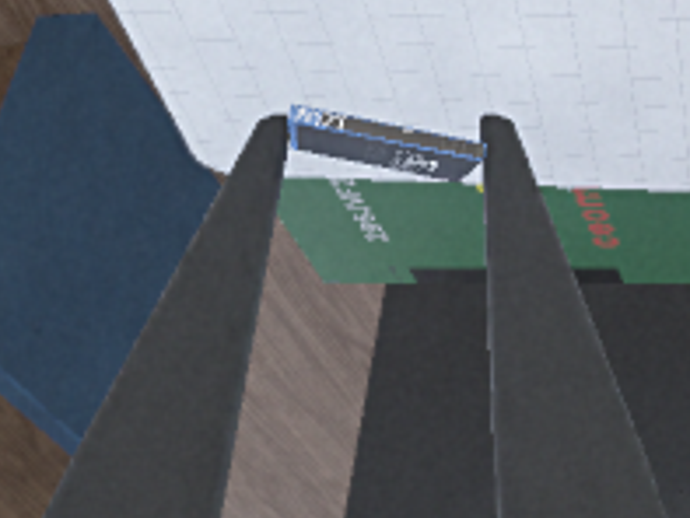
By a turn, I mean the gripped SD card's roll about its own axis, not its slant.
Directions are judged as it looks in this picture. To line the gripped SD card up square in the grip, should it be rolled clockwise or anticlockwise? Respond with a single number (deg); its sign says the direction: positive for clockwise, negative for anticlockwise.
-11
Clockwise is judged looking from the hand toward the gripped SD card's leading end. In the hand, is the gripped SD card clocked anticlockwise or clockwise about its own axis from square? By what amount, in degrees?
clockwise, 11°
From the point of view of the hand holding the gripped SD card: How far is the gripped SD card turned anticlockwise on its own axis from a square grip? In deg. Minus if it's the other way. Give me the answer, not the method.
-11
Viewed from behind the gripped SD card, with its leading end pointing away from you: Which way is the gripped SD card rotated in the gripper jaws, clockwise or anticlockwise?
clockwise
